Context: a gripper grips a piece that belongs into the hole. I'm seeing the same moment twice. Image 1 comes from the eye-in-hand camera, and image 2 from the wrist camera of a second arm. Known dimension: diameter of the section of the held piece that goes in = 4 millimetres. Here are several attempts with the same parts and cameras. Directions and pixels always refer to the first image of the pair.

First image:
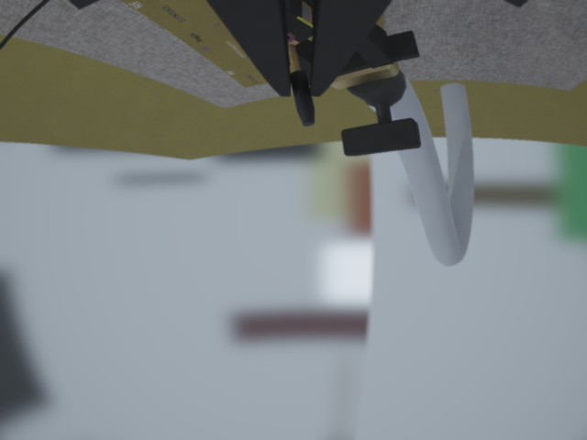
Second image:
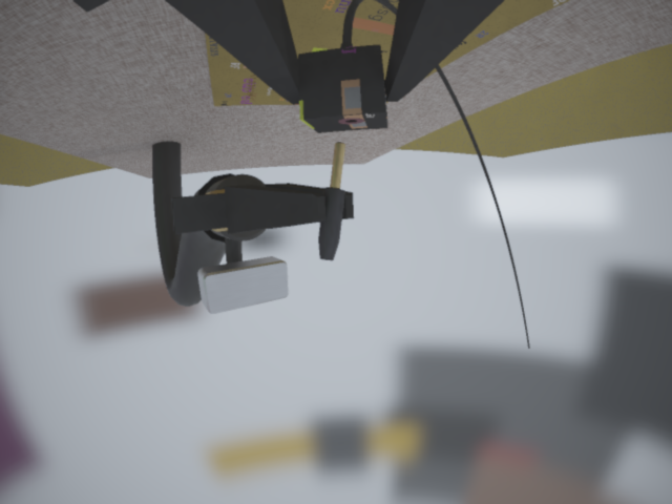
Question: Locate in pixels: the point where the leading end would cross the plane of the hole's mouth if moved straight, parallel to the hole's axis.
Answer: [290, 33]

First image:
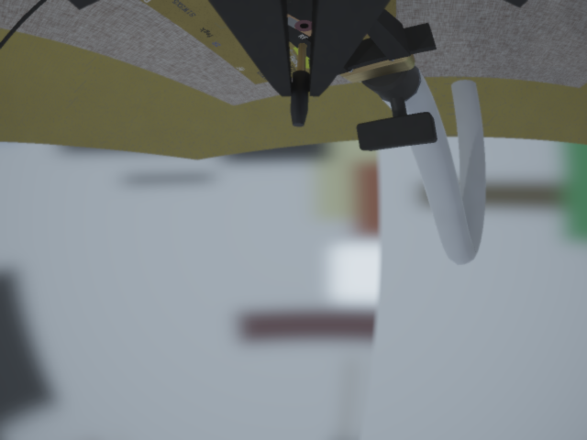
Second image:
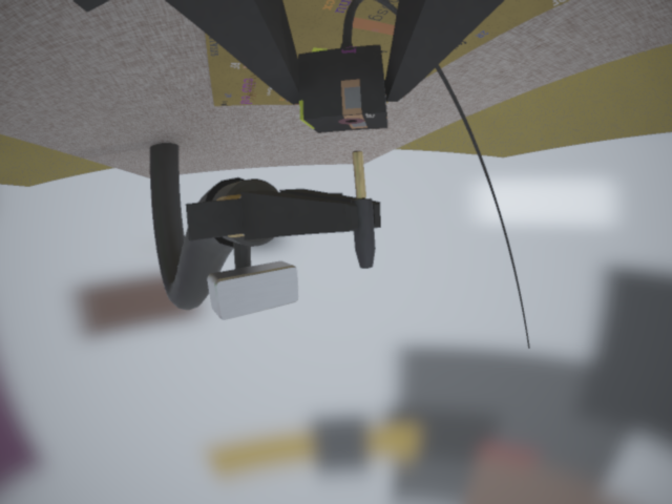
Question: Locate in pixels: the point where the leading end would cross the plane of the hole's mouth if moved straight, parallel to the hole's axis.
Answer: [302, 27]

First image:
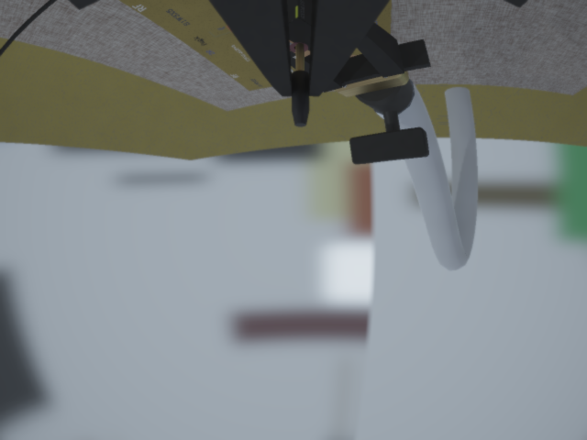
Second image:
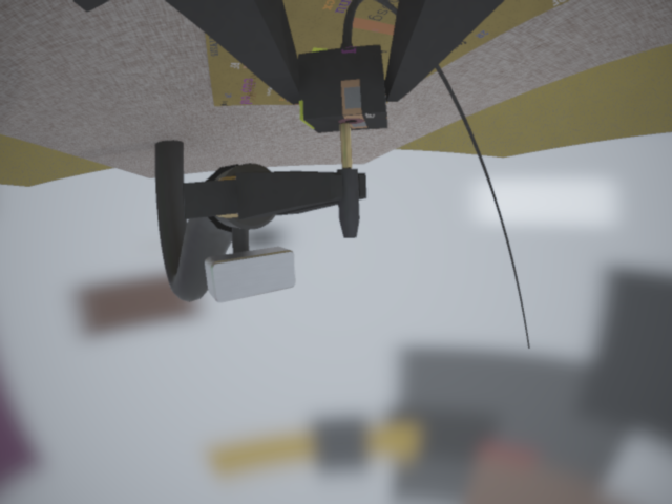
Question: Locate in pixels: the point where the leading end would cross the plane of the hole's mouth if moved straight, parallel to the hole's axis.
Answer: [300, 44]

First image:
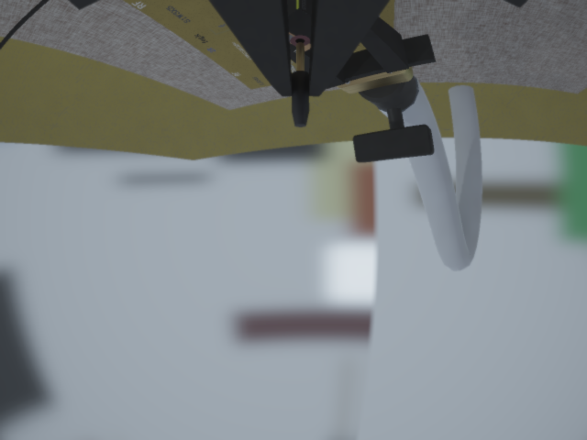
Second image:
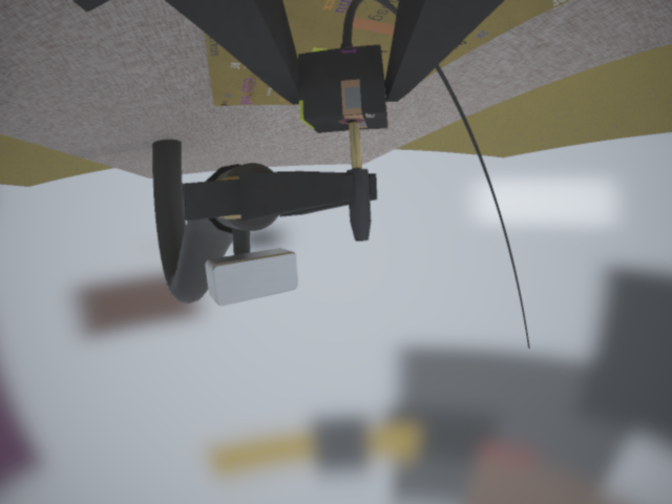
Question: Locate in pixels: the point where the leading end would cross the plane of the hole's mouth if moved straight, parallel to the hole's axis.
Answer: [300, 42]
